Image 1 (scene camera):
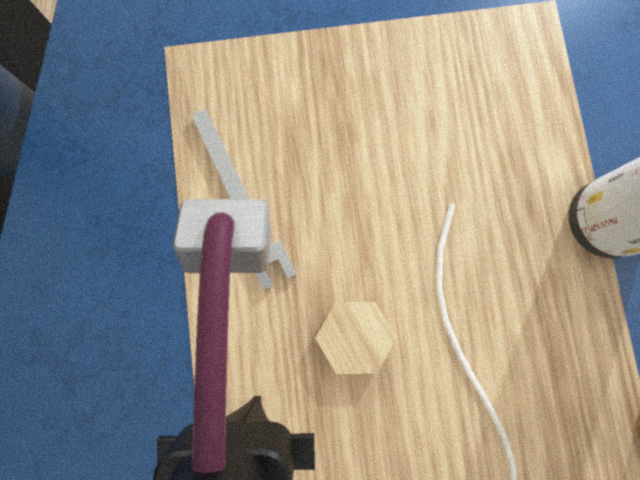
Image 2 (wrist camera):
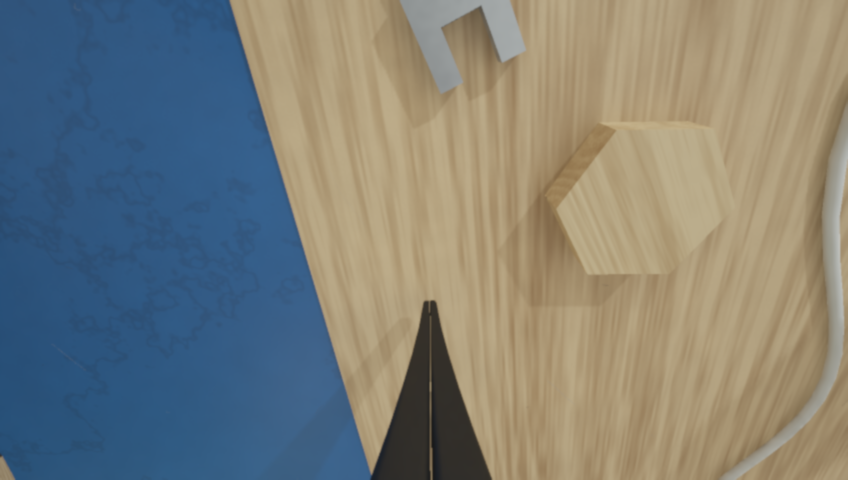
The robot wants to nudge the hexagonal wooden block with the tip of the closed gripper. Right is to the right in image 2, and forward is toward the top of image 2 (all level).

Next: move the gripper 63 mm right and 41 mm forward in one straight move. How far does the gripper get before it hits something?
About 59 mm

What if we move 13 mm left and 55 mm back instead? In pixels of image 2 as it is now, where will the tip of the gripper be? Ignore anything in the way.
(402, 395)
